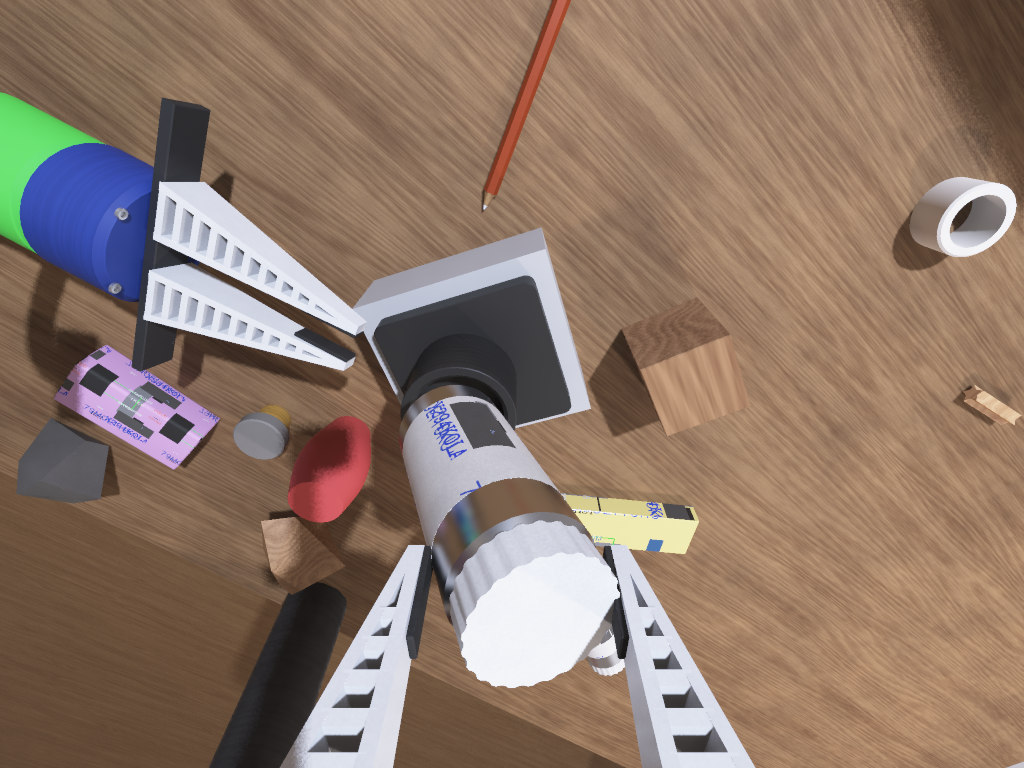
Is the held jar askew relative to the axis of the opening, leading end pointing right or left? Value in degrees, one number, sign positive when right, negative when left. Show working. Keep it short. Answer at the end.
Leading end at [450, 430]
50 mm back along its center line: [483, 497]
If it were straight, that would be at [432, 519]
The difference has a component of 45.5 px right
At about 3.04 px/mm, that's 45.5 / 3.04 = 15.0 mm
Its tail end leans asin(15.0 / 50) = 17° that way, so its leading end points left
Answer: -17

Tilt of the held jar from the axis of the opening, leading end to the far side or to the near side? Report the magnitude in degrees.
12° to the far side

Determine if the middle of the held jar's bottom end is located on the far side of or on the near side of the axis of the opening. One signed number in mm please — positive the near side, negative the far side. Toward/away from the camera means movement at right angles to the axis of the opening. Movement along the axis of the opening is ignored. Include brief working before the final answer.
Leading end at [450, 430], opening at [458, 418]
Gap along the axis ≈ 29.9 mm
Pushed straight in, it lands at [457, 393]
Its miss has a component of 24.4 px to the near side
Scale that way ≈ 1.76 px/mm
Offset = 24.4 / 1.76 = 13.9 mm
Answer: 13.9

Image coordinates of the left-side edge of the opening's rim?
[413, 410]

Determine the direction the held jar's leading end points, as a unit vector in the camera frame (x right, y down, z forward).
[-0.33, -0.36, 0.87]

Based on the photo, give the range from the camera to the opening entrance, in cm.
24.3 cm

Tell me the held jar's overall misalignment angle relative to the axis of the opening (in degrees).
21
